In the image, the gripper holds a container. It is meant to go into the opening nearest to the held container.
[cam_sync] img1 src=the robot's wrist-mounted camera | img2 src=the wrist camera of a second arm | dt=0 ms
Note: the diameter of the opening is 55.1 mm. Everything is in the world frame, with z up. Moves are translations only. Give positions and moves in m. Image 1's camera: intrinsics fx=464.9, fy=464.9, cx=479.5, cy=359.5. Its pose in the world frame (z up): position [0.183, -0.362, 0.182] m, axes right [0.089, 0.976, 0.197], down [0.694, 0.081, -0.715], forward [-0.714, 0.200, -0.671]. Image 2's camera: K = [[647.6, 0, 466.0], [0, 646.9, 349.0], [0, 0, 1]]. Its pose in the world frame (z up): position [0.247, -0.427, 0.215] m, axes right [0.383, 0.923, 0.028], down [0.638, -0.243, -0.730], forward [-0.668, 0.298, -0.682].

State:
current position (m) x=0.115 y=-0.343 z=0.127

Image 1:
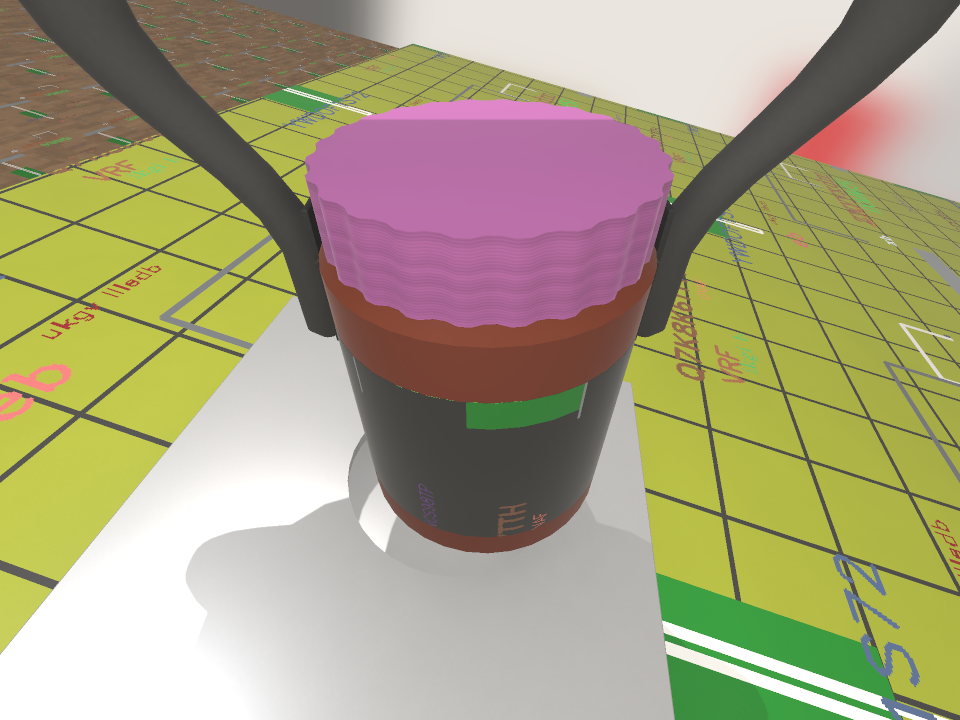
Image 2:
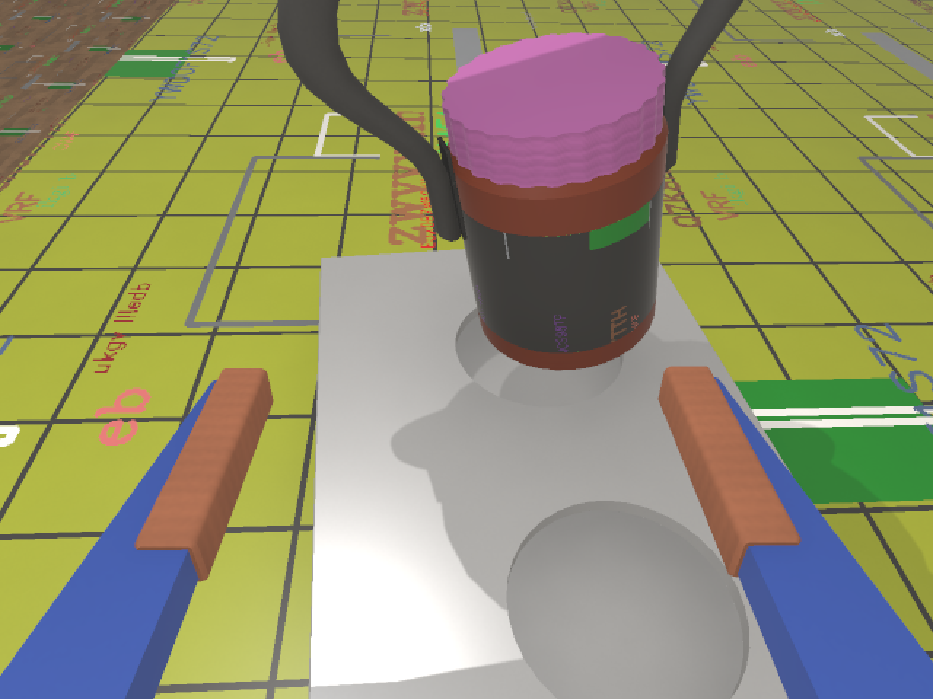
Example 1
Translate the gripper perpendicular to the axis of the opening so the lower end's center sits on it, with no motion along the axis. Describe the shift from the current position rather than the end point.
x=-0.003 y=-0.006 z=0.000

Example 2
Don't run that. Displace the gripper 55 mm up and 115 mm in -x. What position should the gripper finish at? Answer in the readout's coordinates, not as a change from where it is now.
x=0.000 y=-0.343 z=0.182
